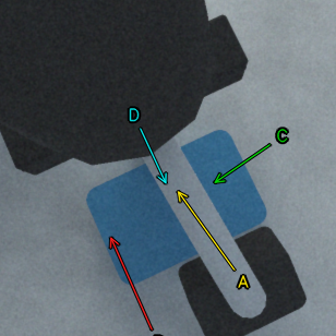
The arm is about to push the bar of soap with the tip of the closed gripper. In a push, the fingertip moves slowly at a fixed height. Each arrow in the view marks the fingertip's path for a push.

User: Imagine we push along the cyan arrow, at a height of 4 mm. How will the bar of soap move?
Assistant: It slides along with almost no turn.
